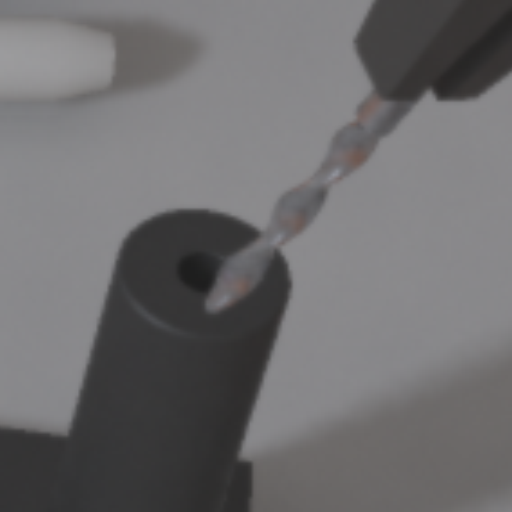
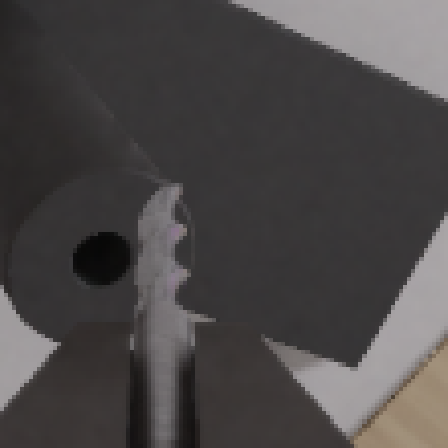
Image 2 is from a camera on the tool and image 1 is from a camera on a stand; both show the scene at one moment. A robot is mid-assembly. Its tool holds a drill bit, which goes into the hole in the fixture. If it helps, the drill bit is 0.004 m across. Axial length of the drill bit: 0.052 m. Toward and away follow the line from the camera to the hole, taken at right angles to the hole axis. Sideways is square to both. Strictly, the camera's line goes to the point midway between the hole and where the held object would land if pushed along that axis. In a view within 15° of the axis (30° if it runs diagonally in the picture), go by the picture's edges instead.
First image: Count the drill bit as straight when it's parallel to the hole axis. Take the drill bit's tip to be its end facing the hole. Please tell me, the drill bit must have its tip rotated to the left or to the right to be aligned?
To the right.
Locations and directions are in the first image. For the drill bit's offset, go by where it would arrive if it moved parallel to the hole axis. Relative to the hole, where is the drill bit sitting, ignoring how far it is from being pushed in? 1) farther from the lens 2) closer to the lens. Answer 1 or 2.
2
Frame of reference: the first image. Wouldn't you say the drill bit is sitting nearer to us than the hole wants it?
Yes
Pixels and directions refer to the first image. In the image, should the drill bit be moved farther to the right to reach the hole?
No
